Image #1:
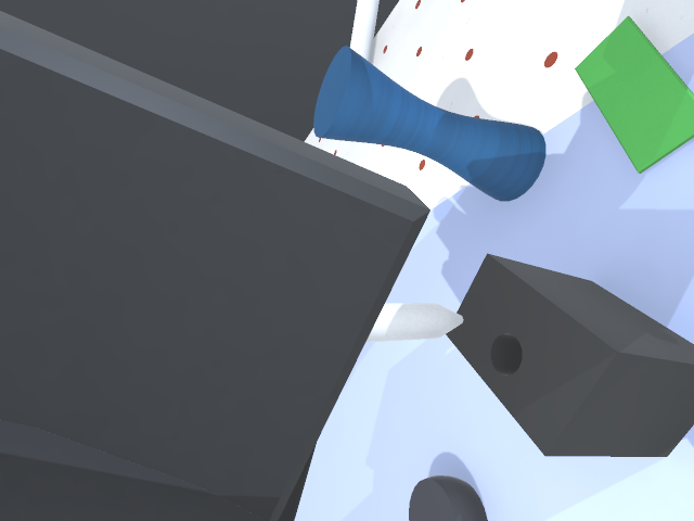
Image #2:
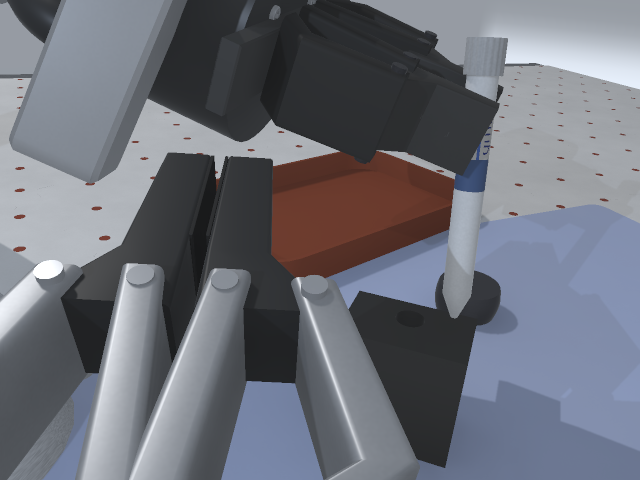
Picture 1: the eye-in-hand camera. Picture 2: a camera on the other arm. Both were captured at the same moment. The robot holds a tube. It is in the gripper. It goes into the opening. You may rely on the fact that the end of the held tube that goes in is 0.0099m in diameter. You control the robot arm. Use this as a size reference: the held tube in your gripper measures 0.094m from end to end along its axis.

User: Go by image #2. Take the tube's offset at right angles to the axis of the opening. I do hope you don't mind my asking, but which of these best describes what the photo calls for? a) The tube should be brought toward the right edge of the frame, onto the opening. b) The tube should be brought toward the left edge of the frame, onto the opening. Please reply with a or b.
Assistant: b
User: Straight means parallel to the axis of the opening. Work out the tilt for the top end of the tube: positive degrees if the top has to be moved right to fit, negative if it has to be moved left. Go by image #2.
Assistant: +4°
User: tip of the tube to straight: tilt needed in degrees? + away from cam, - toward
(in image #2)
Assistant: +9°
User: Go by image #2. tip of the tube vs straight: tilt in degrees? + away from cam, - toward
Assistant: -9°
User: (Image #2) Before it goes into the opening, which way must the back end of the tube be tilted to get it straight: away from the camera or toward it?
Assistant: The back end must be tilted 9° toward the camera.
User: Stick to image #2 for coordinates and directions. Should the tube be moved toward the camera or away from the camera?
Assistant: away from the camera
